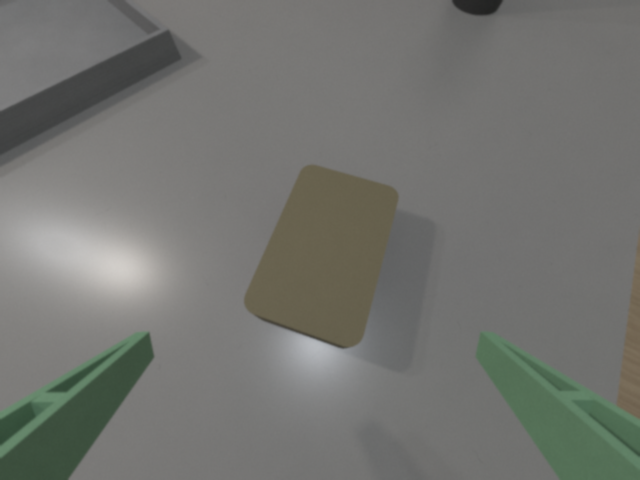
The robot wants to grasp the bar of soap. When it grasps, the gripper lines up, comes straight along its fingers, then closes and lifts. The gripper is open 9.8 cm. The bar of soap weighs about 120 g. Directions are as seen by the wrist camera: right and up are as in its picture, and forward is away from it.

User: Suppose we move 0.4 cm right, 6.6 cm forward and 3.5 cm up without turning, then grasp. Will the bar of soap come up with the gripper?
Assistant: Yes.

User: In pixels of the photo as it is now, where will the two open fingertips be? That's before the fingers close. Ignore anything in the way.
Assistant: [234, 232] and [413, 233]
